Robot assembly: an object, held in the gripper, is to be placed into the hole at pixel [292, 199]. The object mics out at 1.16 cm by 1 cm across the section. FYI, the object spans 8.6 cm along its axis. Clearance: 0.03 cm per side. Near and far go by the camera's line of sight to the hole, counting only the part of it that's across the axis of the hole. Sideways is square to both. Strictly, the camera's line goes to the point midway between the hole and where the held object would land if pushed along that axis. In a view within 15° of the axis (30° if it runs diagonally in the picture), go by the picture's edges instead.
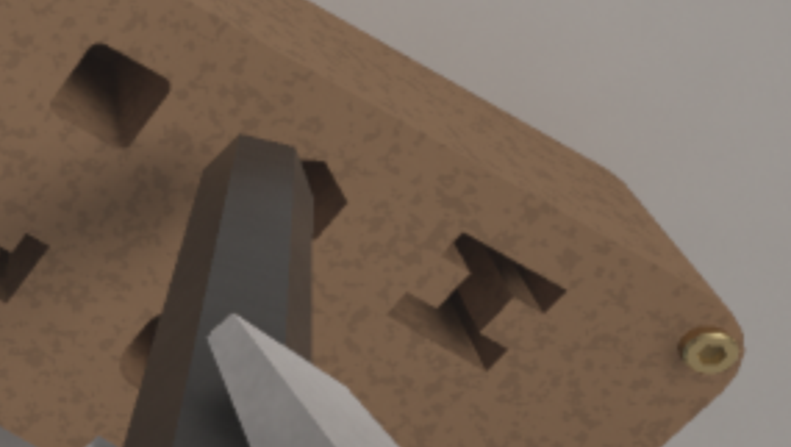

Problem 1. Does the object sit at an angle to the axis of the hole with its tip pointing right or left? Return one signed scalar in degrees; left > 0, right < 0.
-6

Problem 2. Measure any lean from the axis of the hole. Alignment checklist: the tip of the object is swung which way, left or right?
right

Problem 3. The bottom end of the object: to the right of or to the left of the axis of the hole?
Left

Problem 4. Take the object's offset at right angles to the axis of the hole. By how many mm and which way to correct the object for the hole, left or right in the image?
3 mm right

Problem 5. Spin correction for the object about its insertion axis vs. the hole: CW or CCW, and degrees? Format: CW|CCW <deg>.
CCW 8

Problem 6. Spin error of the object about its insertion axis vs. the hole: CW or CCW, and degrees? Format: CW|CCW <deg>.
CW 8

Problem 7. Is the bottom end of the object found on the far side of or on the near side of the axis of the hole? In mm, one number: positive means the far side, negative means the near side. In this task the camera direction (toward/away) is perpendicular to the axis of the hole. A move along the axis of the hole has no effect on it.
-9

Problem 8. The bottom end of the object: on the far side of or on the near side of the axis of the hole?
Near side

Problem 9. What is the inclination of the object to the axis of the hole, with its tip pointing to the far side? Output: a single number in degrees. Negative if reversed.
15

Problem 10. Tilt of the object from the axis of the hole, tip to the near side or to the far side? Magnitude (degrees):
Far side, 15 deg
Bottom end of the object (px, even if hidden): x=257, y=180
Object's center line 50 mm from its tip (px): x=233, y=350
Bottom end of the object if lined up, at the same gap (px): x=306, y=239
